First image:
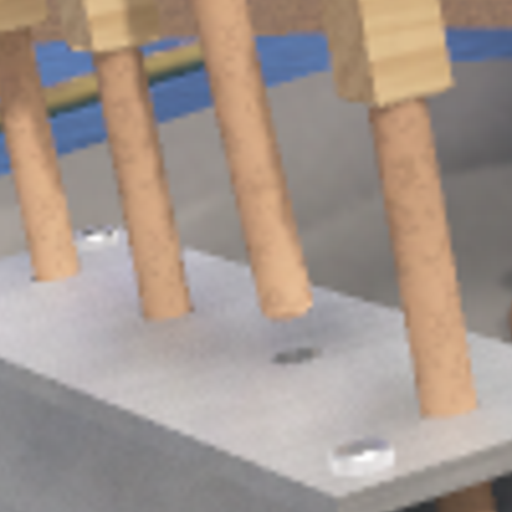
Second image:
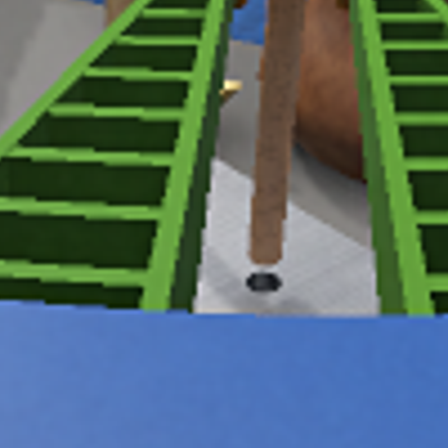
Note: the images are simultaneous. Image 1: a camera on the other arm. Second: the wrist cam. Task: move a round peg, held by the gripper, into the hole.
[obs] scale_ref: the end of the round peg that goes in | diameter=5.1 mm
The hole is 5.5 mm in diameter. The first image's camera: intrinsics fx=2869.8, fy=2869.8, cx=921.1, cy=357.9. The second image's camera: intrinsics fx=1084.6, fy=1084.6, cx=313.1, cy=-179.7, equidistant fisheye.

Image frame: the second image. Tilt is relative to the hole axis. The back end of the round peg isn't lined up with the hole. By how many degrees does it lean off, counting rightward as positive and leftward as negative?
+2°
